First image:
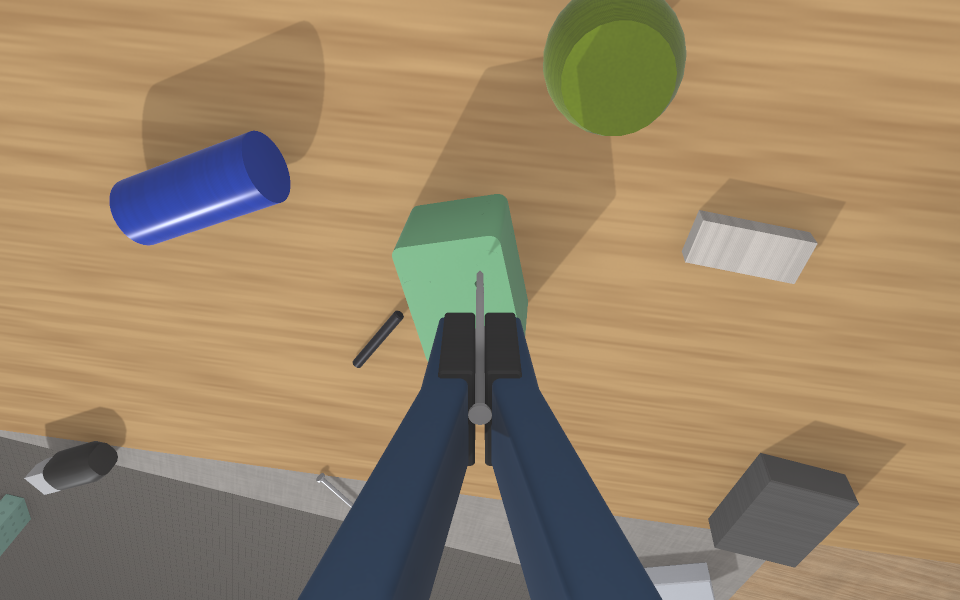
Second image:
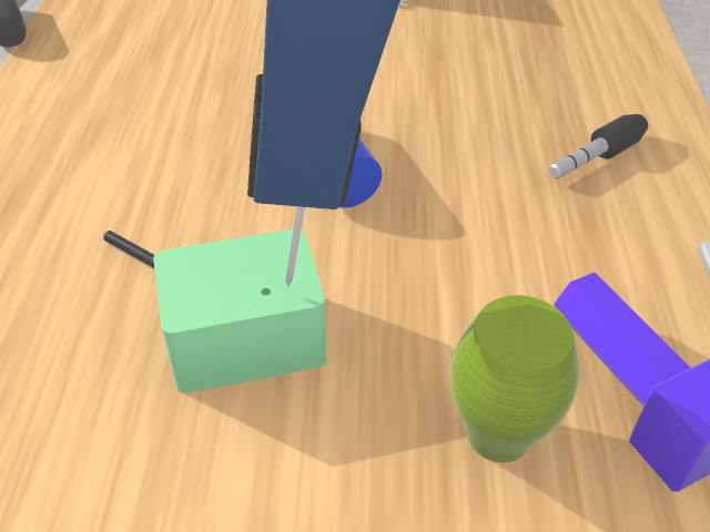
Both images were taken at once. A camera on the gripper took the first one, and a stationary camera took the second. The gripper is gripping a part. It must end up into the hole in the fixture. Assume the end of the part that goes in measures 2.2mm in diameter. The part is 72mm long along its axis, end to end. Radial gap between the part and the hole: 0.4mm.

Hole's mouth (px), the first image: (479, 284)
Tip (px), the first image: (480, 270)
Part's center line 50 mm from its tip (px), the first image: (480, 357)
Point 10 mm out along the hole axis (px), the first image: (475, 302)
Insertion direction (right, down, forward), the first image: [0.11, -0.57, 0.81]
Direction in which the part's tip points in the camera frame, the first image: [0.00, -0.45, 0.89]
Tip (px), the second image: (287, 286)
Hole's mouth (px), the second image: (265, 291)
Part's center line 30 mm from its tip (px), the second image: (298, 220)
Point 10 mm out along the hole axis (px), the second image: (263, 268)
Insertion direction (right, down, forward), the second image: [-0.01, 0.70, 0.71]
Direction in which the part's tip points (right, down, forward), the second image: [-0.16, 0.61, 0.78]
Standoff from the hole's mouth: 3 mm
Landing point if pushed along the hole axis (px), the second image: (288, 292)
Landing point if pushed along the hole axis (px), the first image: (480, 266)
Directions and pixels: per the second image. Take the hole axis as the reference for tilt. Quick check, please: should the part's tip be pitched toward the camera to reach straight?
Yes
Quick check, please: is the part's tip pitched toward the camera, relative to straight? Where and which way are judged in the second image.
No
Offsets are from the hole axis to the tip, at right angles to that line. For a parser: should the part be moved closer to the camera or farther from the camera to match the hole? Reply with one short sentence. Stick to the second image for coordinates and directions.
It should be moved farther from the camera.
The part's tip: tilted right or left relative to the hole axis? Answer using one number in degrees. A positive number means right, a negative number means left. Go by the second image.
-8
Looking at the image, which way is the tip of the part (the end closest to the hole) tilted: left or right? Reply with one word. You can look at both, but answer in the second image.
left
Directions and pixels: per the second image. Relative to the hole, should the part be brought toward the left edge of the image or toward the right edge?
It should be brought toward the left edge.
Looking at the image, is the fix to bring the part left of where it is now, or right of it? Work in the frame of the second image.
The fix is to bring it left.
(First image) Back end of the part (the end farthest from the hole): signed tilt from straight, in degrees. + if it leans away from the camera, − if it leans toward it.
-10°
